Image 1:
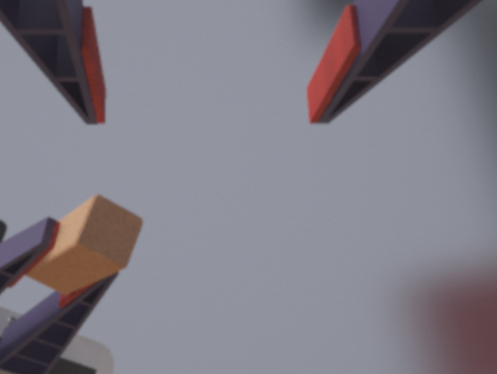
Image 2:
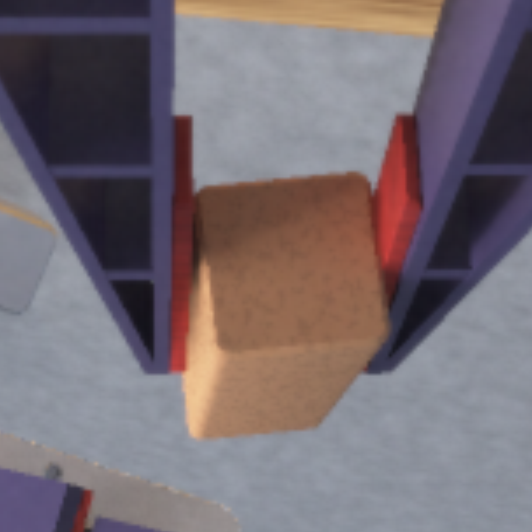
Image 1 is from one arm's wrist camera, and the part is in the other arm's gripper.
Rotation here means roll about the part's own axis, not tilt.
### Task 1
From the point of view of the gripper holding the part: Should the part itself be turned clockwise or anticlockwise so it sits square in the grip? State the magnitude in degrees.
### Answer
6° clockwise

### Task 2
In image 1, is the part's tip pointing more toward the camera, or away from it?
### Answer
Toward

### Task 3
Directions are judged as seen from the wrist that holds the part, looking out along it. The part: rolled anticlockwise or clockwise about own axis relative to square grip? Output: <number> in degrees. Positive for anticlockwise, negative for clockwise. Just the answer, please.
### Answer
6

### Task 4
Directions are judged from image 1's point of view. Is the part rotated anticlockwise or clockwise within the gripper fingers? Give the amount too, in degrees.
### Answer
6° clockwise
